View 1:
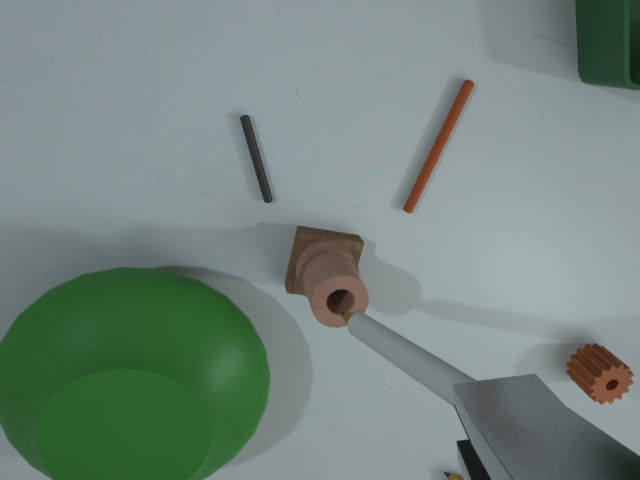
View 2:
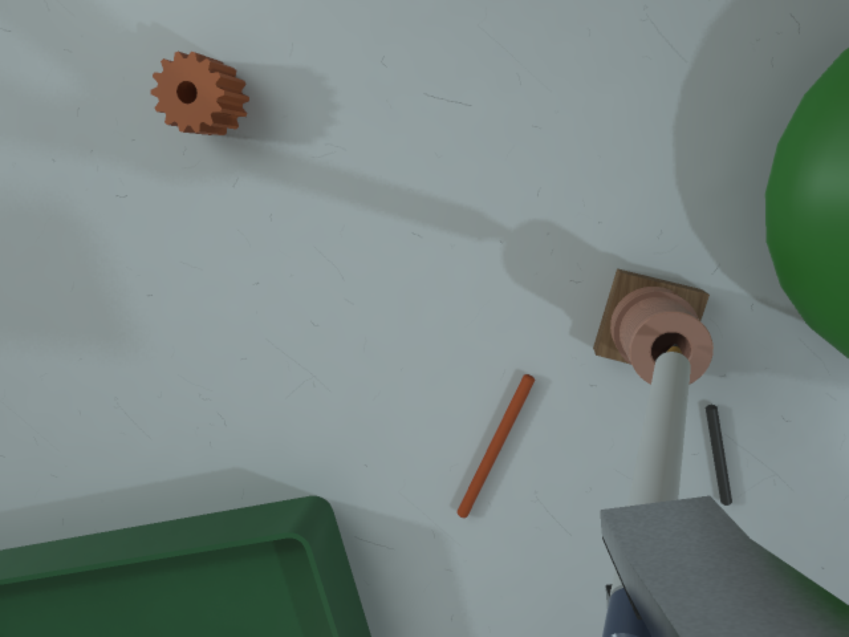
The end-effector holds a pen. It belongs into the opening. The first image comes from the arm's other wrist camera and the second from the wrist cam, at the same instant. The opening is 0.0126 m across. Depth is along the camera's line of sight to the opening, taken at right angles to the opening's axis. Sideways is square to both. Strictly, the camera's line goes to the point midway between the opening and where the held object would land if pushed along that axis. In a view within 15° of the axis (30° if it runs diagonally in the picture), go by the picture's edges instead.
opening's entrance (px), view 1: (340, 302)
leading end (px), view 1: (341, 313)
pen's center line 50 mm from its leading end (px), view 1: (404, 354)
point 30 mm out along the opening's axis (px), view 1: (356, 339)
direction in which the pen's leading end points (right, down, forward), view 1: [-0.40, -0.15, 0.90]
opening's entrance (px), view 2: (671, 351)
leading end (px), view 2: (675, 345)
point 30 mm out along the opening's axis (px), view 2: (692, 378)
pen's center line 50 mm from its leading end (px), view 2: (664, 426)
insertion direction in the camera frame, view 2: [0.15, -0.22, 0.96]
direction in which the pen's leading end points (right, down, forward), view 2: [0.38, -0.39, 0.84]
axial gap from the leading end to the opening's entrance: 4 mm
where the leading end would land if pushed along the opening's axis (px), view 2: (672, 341)
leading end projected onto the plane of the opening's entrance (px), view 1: (339, 308)
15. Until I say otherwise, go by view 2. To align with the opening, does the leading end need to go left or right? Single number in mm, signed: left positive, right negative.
0
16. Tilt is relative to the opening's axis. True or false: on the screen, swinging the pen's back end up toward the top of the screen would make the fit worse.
False
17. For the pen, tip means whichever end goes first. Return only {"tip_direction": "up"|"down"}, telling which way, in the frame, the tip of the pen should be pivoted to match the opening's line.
{"tip_direction": "down"}
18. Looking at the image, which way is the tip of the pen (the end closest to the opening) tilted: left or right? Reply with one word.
right
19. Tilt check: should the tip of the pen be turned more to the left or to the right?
left
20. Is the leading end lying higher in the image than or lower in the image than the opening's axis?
higher
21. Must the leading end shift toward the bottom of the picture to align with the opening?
yes
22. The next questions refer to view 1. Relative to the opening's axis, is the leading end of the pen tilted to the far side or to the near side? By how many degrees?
far side, 6°
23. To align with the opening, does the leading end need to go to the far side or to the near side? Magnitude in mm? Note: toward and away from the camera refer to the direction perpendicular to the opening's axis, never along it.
near side, 3 mm
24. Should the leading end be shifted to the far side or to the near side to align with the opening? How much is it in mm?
near side, 3 mm
